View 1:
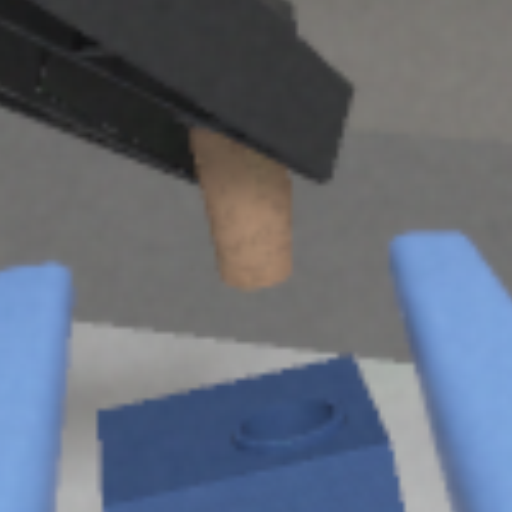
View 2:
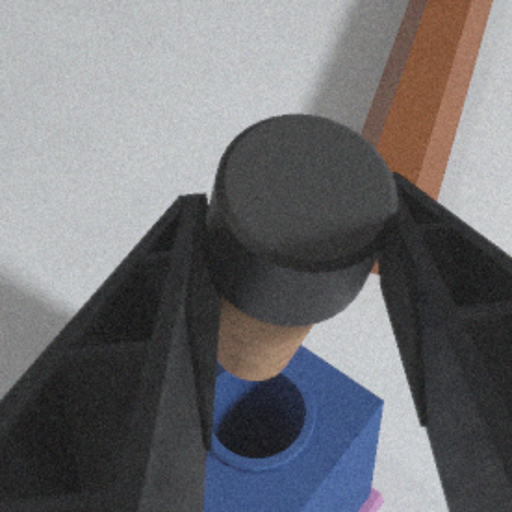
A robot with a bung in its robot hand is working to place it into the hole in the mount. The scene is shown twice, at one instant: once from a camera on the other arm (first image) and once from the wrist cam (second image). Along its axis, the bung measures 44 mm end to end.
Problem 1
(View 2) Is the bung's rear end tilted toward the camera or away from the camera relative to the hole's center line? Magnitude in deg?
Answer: 3° toward
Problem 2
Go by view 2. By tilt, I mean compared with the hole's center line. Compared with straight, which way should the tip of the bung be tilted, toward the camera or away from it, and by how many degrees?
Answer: Toward the camera, 3°
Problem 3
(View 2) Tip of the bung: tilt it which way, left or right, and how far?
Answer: 10° to the right
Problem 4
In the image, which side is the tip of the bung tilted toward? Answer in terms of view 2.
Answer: Left
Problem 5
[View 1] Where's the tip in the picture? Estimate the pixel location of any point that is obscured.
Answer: (256, 272)
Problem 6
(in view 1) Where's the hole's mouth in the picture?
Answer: (287, 419)
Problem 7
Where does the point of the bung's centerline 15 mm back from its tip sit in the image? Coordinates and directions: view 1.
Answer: (246, 185)
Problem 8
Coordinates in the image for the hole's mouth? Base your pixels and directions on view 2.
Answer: (257, 412)
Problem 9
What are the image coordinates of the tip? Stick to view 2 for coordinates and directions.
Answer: (252, 342)
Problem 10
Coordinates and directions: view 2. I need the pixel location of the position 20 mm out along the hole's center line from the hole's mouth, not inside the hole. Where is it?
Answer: (253, 358)
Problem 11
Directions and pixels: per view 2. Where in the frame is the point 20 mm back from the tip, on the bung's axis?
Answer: (275, 280)
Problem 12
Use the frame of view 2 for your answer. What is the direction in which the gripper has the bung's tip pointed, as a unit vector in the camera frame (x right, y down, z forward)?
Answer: [-0.17, 0.53, 0.83]
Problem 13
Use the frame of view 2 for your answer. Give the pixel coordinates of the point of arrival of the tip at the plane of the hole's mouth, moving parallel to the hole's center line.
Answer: (257, 412)
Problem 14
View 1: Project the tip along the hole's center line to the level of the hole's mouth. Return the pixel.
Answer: (287, 419)
